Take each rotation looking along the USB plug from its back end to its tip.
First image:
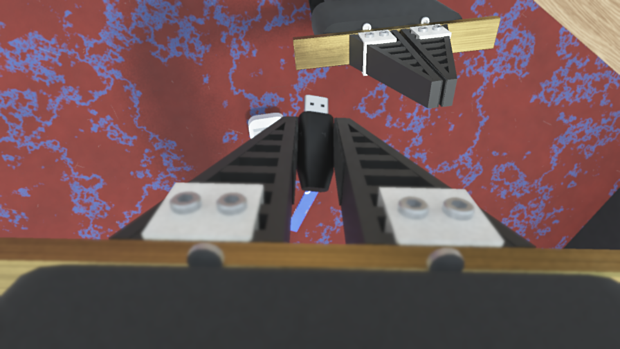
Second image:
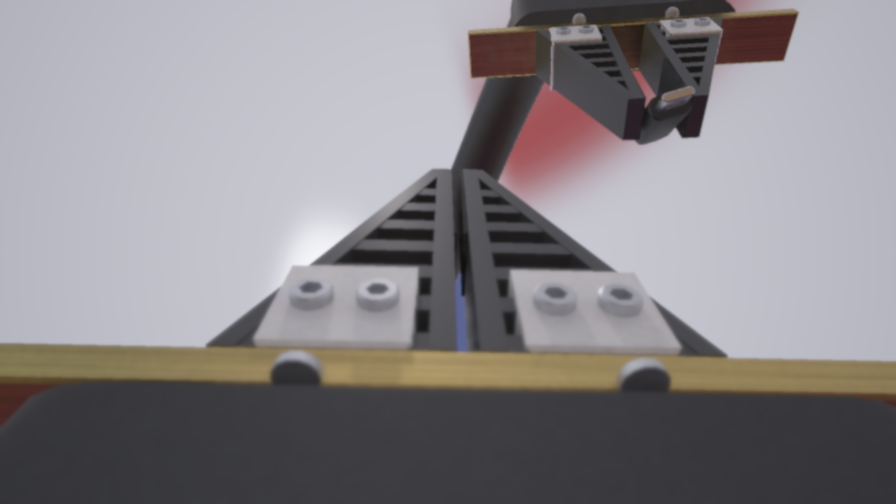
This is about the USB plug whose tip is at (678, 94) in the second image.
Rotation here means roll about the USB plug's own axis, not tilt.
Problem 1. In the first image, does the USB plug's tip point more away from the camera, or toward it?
Away

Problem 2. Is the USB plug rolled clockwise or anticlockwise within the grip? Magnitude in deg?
15.3 degrees clockwise

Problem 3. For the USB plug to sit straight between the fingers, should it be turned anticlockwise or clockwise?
Anticlockwise
